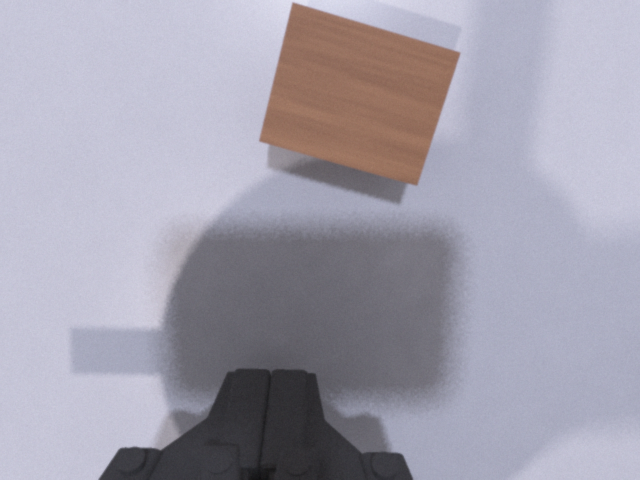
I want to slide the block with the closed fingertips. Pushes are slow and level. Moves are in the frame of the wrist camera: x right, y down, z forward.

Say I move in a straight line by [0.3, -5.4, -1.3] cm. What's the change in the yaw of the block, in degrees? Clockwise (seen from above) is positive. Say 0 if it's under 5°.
13
